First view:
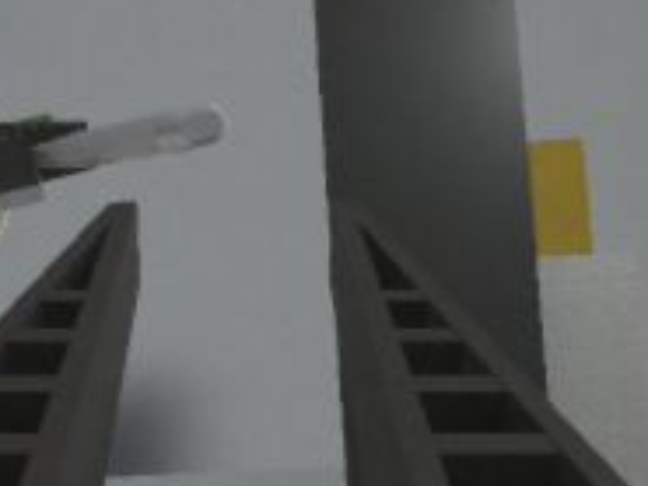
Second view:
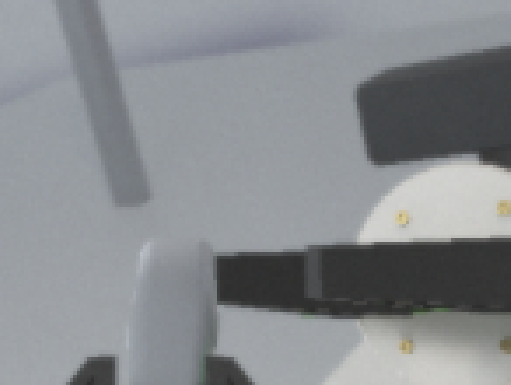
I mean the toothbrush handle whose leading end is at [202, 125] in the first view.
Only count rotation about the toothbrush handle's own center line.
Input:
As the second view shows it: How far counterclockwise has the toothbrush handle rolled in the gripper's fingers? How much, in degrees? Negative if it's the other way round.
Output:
1
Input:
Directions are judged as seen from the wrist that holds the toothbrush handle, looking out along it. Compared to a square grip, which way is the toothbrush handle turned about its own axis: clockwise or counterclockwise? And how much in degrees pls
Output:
1 deg counterclockwise
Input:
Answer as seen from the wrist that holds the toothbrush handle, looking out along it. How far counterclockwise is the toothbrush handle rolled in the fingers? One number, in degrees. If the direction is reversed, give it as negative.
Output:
1
